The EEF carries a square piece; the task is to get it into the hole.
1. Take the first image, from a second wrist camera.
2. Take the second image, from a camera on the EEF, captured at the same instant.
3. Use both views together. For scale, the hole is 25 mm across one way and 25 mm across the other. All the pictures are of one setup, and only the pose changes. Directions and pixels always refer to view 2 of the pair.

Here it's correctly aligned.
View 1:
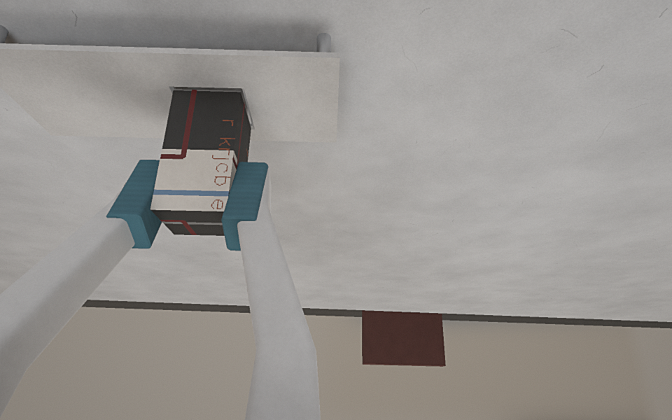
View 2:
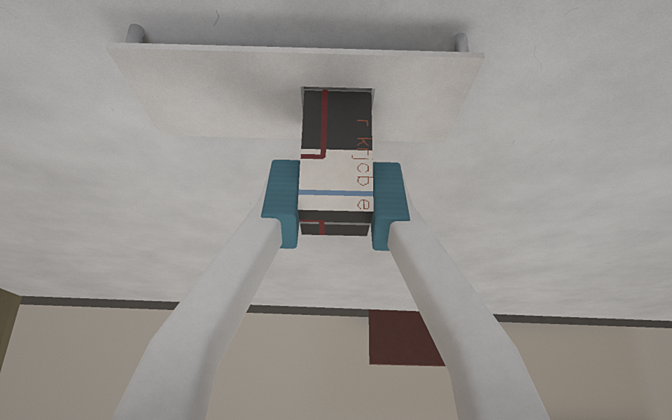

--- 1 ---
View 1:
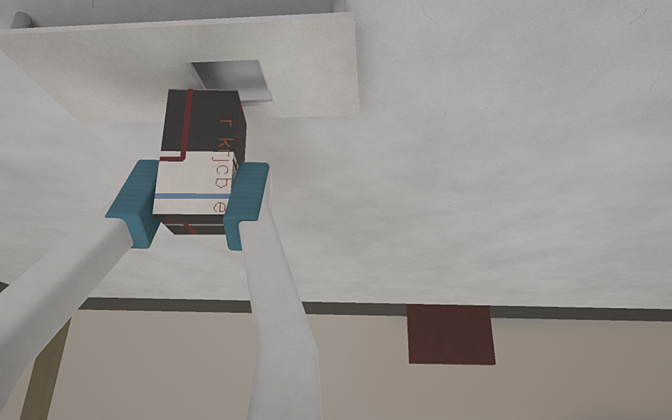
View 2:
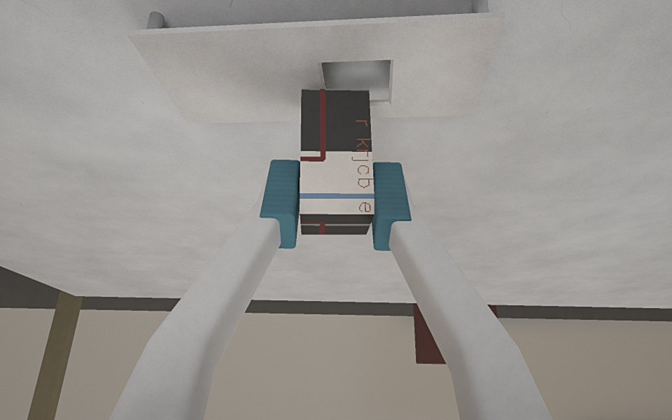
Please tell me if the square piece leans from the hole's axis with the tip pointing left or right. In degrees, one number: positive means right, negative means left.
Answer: -2
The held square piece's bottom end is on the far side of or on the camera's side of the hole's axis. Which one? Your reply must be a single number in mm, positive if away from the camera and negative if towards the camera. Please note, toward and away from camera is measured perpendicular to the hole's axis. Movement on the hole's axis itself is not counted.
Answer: 4
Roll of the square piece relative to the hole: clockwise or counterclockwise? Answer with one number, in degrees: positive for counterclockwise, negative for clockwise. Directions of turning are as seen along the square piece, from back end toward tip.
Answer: -7
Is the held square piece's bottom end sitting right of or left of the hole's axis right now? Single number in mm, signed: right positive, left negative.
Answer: -9
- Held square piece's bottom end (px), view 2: (333, 107)
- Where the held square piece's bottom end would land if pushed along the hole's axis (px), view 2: (334, 91)
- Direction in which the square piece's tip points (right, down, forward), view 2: [-0.01, -0.94, 0.33]

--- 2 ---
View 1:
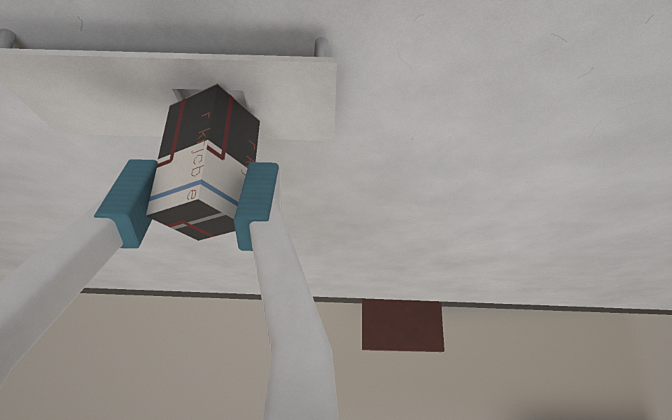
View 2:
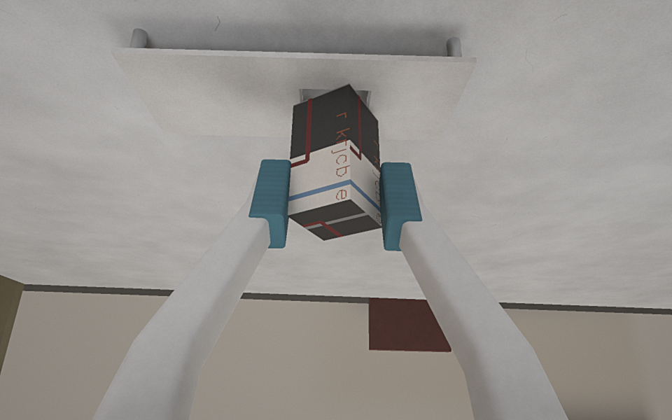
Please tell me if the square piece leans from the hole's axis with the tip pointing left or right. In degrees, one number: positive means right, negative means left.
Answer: -1
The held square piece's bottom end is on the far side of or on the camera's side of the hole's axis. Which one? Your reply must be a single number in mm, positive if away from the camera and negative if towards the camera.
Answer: -3
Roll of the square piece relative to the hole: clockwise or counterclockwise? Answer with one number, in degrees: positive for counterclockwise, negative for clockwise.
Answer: 31
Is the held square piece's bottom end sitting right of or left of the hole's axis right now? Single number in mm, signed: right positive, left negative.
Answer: 1
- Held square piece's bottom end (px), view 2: (336, 113)
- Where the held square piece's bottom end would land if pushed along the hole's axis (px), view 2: (336, 106)
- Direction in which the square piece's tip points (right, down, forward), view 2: [0.01, -0.89, 0.46]

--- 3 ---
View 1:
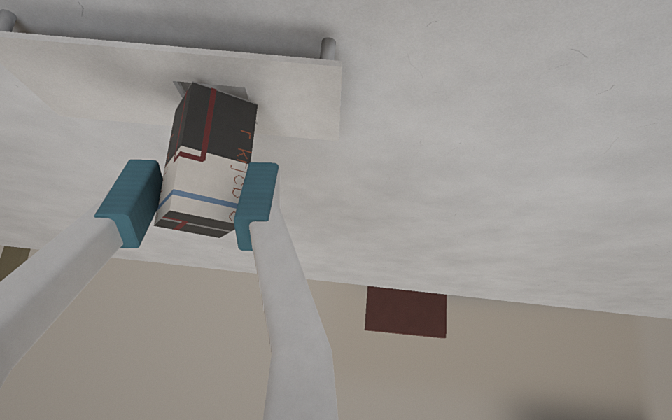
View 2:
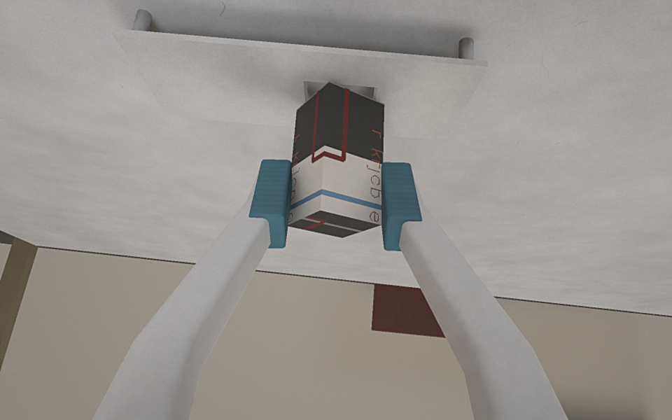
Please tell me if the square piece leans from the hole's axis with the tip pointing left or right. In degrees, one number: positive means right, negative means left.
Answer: -2
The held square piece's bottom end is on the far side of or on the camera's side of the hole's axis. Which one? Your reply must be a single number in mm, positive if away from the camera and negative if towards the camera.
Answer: -3
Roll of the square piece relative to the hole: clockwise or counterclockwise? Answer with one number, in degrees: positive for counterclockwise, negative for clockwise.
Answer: -32
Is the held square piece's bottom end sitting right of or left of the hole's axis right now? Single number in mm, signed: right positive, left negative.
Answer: 0
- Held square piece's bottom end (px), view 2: (339, 107)
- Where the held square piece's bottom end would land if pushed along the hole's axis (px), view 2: (340, 100)
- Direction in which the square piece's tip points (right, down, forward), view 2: [0.05, -0.95, 0.31]

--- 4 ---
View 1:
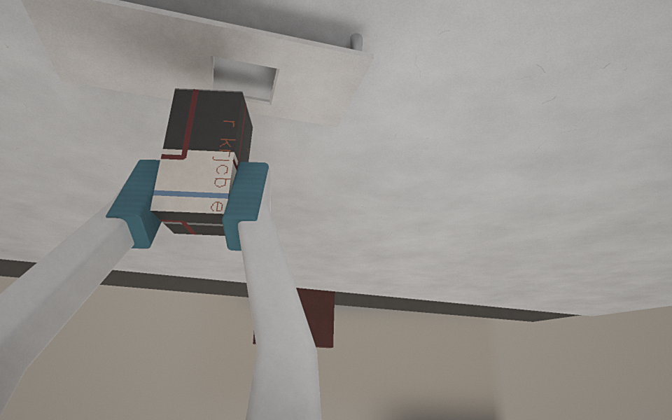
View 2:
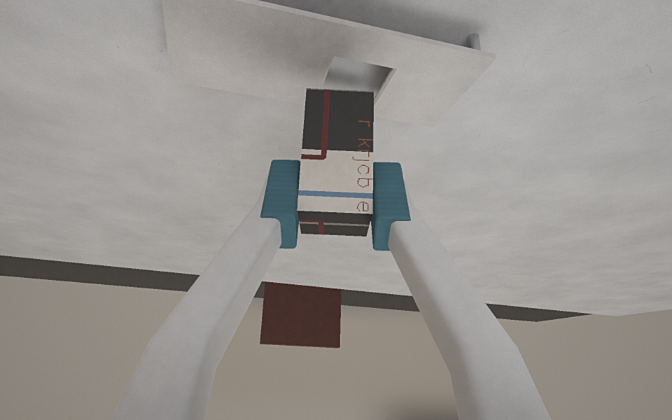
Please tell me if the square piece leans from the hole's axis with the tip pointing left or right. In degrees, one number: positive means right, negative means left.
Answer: 1
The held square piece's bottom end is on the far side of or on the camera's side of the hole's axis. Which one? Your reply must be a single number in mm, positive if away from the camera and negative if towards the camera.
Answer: -11
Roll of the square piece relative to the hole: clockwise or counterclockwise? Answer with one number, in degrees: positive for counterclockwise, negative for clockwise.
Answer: 14
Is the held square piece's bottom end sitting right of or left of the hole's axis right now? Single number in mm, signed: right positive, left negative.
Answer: -6
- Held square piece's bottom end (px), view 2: (339, 108)
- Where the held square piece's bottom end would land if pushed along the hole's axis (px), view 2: (340, 66)
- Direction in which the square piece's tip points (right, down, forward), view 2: [0.04, -0.93, 0.36]
